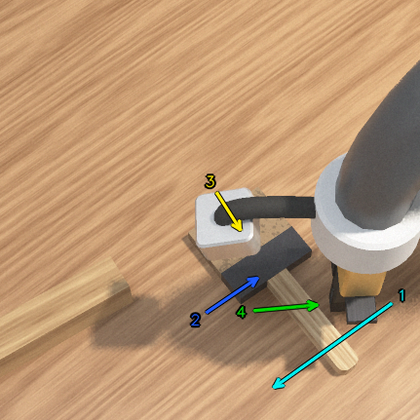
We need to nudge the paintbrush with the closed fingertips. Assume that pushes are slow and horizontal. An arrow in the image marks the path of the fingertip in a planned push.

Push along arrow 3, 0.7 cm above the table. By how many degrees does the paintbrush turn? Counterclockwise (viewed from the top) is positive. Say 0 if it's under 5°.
0
